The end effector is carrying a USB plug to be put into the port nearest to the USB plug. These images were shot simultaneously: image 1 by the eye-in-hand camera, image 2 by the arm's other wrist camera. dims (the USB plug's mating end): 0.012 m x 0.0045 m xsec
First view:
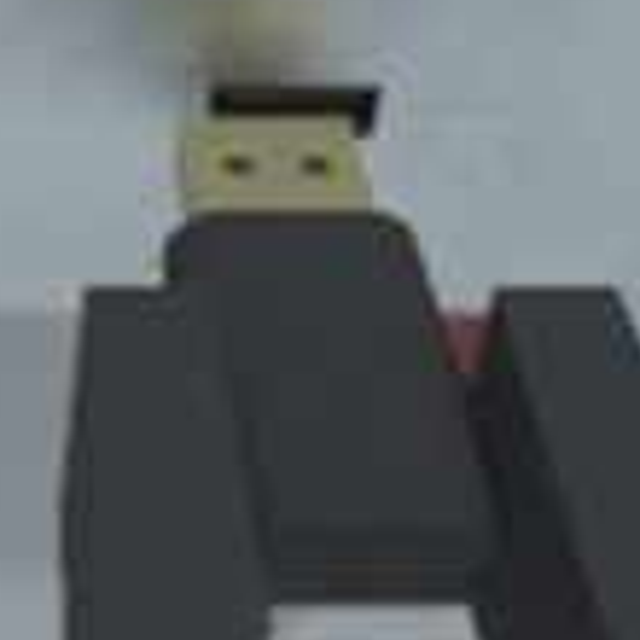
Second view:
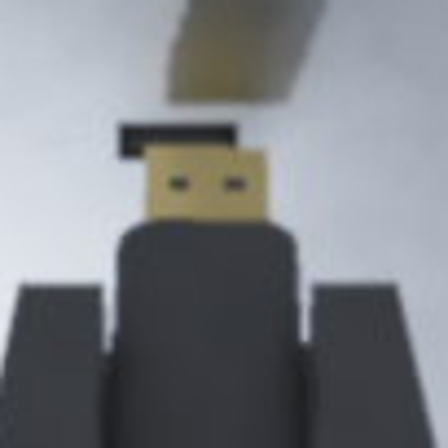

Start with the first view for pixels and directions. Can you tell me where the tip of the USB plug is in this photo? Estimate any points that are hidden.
(259, 144)
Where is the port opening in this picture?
(293, 111)
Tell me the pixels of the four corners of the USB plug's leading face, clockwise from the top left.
(178, 117), (350, 117), (340, 169), (171, 170)
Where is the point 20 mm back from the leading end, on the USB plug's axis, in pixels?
(307, 325)
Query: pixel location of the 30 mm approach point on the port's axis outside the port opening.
(366, 400)
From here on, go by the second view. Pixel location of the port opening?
(177, 141)
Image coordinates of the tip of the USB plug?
(206, 164)
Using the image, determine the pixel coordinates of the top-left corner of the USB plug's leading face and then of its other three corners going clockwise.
(145, 145), (268, 145), (267, 182), (146, 182)
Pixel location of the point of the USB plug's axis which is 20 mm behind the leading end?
(207, 305)
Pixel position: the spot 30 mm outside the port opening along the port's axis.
(175, 347)
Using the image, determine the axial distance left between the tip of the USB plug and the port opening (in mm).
3.7 mm
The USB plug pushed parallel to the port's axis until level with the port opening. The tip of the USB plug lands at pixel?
(206, 141)
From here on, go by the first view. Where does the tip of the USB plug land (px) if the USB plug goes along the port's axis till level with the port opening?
(252, 112)
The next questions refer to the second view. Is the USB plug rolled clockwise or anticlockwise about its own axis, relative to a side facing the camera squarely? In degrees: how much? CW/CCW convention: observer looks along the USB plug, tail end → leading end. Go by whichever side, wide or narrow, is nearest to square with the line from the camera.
Clockwise, 0.5°
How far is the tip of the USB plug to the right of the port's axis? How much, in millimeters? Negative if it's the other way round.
+2.9
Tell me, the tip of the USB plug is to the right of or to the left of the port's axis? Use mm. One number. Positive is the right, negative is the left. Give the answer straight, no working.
+2.9
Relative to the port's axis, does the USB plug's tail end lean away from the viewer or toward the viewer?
Away
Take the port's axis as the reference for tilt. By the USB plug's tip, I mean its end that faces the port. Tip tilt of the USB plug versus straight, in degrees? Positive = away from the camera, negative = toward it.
-2.2°
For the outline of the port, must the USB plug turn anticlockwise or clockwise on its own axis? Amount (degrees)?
0.0°
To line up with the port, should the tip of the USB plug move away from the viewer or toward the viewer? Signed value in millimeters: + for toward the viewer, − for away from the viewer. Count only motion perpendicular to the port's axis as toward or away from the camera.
0.0
